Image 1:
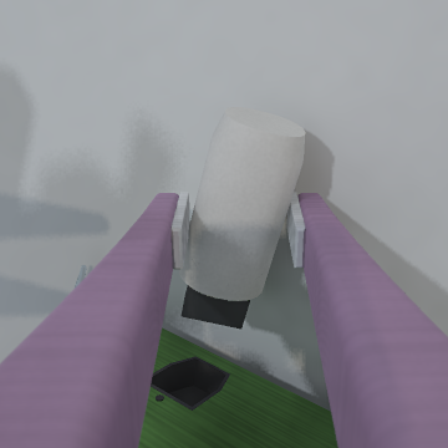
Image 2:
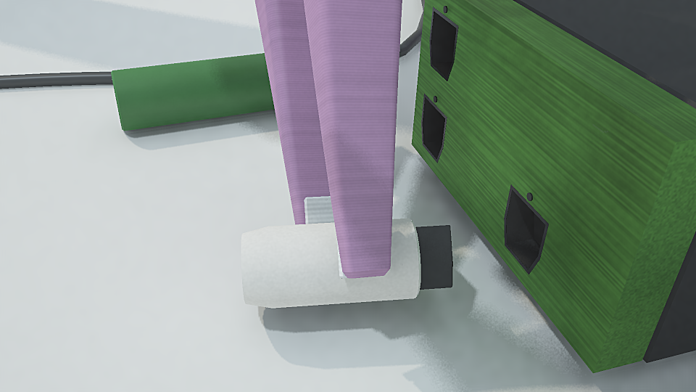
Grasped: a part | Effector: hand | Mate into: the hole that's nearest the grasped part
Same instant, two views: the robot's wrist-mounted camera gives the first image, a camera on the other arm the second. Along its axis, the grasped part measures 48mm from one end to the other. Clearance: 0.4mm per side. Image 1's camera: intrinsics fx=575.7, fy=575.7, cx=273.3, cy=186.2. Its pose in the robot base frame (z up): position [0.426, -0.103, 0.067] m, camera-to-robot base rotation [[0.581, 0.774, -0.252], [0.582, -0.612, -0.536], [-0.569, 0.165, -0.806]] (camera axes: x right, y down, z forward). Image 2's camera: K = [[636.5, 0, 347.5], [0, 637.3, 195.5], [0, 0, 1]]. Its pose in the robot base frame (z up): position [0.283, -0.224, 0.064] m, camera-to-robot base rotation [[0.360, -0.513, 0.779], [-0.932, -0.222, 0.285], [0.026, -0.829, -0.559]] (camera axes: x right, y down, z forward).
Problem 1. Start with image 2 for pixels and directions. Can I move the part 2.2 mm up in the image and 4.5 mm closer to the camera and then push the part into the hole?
Not yet. Swing the part's back end 7° down in the image and 10° closer to the camera, pivoting on its tip. Roll it 38° clockwise, as seen from its back end. Then make that move, and guide it straight in.
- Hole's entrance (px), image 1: [190, 379]
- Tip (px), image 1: [213, 306]
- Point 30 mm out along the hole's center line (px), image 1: [197, 267]
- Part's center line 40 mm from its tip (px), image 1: [255, 155]
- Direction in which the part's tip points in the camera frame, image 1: [-0.27, 0.90, 0.34]
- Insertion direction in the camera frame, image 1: [-0.09, 0.96, 0.26]
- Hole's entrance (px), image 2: [522, 232]
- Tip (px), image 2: [445, 255]
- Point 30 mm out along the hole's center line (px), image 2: [407, 253]
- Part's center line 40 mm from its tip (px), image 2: [279, 266]
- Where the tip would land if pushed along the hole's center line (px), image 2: [515, 242]
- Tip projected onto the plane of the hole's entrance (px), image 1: [208, 374]
